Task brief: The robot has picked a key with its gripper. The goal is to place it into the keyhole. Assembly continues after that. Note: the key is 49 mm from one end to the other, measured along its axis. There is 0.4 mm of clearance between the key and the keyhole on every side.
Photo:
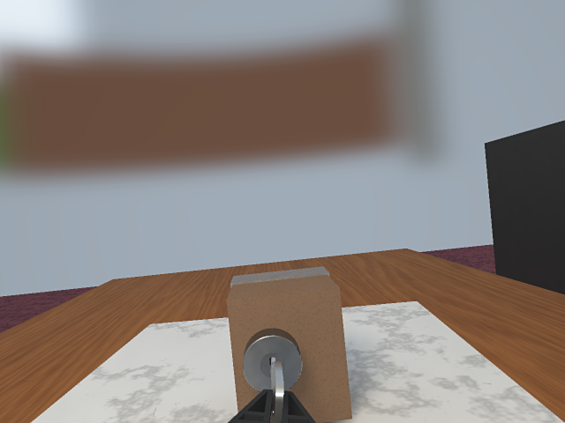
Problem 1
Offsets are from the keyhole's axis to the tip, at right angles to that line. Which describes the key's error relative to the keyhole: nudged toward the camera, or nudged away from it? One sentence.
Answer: It's nudged toward the camera.

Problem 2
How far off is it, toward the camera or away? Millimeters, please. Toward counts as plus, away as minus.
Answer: +5 mm

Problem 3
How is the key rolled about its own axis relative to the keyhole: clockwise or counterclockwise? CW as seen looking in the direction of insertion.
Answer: Clockwise

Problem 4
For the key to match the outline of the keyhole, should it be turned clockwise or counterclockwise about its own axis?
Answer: Counterclockwise

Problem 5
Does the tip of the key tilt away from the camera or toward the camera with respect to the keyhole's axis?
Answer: Toward

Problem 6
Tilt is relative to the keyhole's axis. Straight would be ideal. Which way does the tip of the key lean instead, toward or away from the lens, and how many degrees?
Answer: Toward the lens, 2°

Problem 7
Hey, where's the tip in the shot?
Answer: [272, 361]

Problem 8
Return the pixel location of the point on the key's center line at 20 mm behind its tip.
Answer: [274, 381]

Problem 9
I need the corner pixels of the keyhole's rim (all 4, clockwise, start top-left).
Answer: [269, 358], [274, 357], [275, 372], [270, 373]

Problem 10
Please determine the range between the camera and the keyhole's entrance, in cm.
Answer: 21.0 cm

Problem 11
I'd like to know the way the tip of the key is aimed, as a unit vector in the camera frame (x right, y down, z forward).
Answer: [-0.06, -0.05, 1.00]

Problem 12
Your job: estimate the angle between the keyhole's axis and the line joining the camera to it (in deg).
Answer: 23°

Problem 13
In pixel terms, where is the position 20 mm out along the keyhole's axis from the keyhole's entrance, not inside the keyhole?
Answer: [273, 383]

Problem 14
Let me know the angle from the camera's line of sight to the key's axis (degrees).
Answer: 24°

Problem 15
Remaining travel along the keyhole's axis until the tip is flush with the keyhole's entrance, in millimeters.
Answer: 7 mm

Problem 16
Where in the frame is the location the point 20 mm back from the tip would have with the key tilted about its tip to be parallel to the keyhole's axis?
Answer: [274, 379]

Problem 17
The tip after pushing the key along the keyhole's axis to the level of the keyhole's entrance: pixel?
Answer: [272, 355]

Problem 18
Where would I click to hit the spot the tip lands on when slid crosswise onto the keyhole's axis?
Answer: [272, 371]
